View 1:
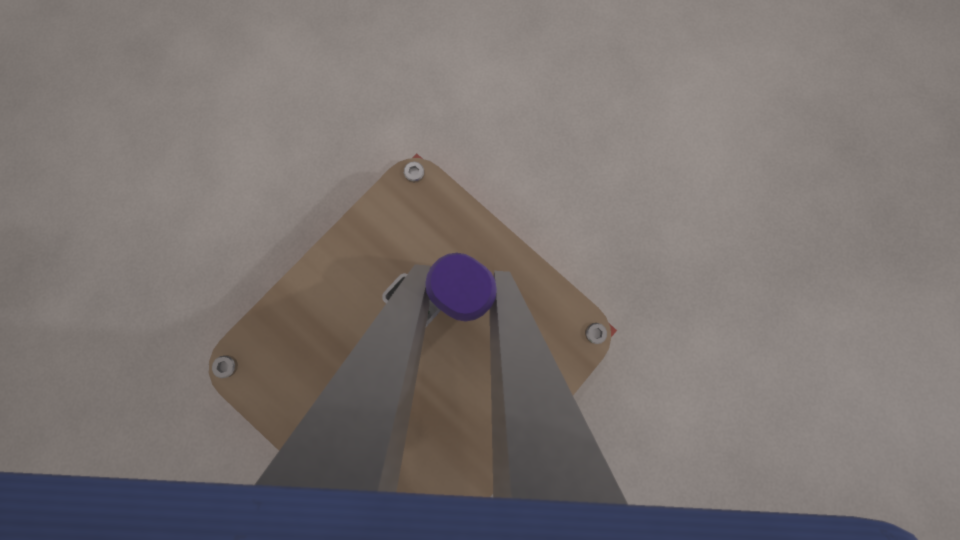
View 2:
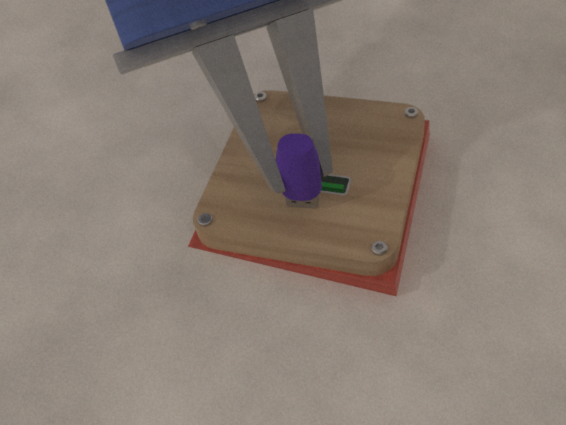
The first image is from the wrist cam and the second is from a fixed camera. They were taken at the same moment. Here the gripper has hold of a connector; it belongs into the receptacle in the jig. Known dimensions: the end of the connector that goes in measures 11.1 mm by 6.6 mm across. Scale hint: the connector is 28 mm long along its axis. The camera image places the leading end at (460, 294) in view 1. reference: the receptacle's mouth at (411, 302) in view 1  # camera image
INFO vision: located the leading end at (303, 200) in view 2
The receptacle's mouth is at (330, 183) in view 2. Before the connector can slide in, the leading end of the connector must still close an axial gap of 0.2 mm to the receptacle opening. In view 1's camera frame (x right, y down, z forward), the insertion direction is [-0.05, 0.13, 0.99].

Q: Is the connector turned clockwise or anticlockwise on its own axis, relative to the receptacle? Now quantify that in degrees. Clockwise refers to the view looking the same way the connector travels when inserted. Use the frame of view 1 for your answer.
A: Anticlockwise, 6°

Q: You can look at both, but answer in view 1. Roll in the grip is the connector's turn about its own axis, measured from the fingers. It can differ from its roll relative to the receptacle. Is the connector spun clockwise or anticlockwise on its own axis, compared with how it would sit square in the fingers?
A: Clockwise

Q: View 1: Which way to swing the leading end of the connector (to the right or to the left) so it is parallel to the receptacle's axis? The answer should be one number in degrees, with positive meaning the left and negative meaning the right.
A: 0

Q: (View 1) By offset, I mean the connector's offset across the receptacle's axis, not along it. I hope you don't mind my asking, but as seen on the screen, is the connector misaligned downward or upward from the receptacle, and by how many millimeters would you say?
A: Upward, 2.0 mm

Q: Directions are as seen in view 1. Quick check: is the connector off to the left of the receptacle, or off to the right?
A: It's off to the right.

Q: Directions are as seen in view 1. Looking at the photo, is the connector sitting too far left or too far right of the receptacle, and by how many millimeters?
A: Too far right, 11.9 mm
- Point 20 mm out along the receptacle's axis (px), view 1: (400, 297)
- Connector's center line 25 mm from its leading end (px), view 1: (461, 285)
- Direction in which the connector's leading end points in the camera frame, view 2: [0.12, 0.62, 0.77]
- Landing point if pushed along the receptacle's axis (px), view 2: (303, 200)
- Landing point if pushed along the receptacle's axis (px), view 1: (460, 294)
